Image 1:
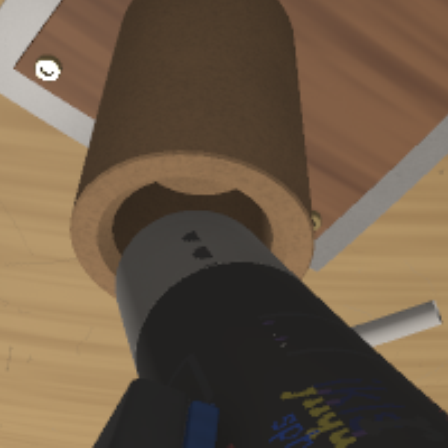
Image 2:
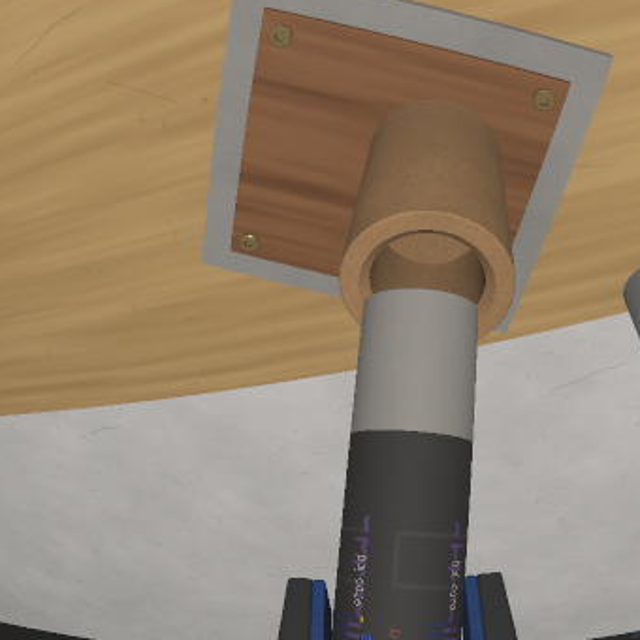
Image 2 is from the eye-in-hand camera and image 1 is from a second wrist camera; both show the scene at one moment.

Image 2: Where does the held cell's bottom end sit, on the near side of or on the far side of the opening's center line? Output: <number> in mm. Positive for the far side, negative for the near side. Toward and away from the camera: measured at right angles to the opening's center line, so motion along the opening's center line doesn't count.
-0.4

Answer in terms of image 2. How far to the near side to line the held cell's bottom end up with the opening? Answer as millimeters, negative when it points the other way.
-0.4

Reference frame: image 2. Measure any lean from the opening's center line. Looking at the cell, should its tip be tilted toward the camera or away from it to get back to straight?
away

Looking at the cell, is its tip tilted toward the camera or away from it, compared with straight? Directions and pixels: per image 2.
toward

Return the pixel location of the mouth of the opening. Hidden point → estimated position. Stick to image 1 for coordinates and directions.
(191, 247)

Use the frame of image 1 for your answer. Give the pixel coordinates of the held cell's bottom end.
(194, 284)

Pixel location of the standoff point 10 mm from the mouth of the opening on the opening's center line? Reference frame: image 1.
(188, 300)

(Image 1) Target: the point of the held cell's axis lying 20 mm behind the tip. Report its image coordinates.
(227, 339)

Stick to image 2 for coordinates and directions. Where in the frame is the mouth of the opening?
(426, 287)

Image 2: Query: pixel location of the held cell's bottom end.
(421, 307)

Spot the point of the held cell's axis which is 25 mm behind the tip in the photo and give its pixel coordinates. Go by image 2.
(411, 442)

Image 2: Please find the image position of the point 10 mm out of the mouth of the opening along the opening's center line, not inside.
(424, 321)

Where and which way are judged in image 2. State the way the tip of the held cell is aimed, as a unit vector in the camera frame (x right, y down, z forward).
[0.07, -0.86, 0.50]

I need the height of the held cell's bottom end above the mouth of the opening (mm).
6.5

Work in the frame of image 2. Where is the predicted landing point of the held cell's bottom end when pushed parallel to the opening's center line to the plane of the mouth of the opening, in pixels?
(422, 285)

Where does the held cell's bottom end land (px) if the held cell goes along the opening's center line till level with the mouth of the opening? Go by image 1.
(196, 250)

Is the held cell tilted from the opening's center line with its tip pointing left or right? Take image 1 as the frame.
Left

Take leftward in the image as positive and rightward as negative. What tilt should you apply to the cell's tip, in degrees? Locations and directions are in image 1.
-11°
